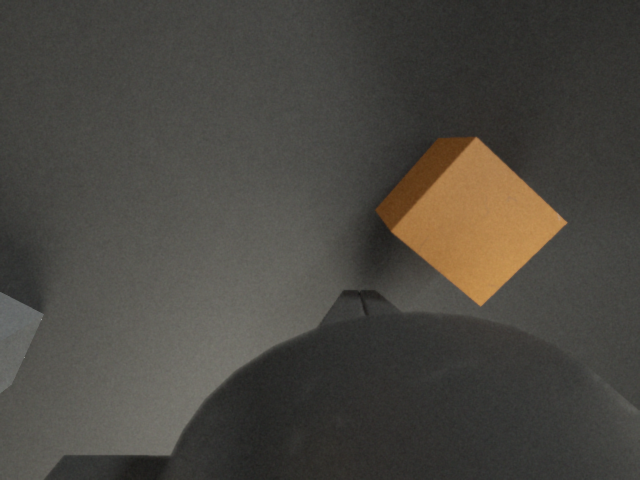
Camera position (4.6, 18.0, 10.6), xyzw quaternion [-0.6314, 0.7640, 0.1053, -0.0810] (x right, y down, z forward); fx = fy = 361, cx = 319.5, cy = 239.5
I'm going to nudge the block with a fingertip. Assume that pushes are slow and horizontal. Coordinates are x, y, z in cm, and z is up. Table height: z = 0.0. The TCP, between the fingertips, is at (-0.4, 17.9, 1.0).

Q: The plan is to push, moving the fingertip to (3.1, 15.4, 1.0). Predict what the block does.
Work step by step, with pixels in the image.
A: The push goes from (358, 315) to (433, 180).
In the image, it goes mostly up.
The center of mass is at (457, 215).
The push's line passes left of the center of mass.
Pushing up, left of the center of mass, turns it clockwise.
Answer: It slides, and turns clockwise by about 50° (seen from above).
